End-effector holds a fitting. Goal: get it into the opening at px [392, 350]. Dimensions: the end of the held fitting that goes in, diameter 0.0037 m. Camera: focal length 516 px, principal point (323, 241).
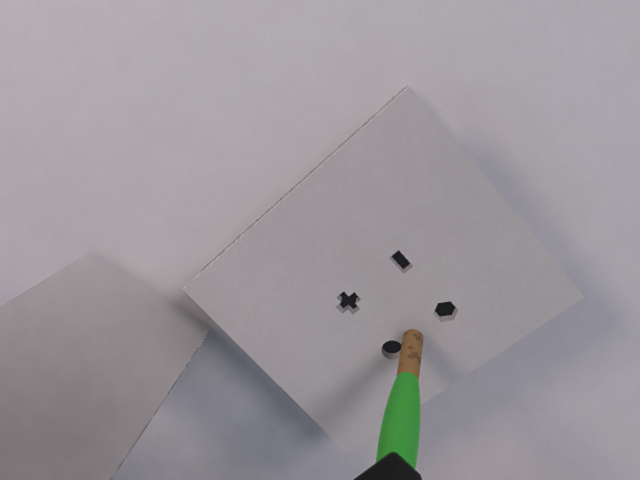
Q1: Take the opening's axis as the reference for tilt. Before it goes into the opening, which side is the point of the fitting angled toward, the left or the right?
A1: It's angled toward the right.
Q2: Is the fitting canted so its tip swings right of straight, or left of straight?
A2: Right
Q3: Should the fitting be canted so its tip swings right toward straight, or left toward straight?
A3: Left
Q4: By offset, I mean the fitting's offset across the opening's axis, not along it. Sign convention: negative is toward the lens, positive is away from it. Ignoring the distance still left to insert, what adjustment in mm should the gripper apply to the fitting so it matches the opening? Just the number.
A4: 3.1
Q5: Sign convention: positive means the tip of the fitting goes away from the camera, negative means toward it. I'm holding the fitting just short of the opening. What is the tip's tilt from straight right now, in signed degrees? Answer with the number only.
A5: -14
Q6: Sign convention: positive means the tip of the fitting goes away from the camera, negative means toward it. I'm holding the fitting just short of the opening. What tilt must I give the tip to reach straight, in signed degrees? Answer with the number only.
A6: 14
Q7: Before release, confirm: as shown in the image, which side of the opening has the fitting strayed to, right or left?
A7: Right
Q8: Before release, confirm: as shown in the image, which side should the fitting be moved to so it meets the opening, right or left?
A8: Left
